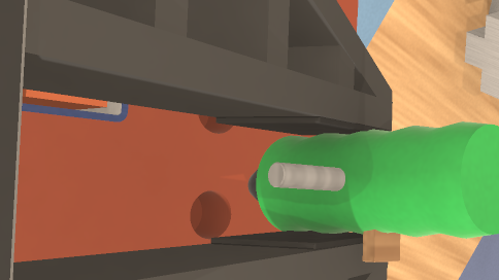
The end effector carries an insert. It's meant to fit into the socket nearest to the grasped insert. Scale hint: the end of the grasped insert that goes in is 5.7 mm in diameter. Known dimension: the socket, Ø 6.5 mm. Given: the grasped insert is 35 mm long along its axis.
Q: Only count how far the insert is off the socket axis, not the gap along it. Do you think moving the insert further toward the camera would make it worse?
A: Yes
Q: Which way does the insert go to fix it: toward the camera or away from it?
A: Away from the camera, 1 mm.
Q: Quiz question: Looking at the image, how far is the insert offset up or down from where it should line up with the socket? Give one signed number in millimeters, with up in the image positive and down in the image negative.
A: +4 mm
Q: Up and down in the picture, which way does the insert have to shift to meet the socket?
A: Down
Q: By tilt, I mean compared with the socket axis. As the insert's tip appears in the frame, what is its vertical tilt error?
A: Tip tilted down
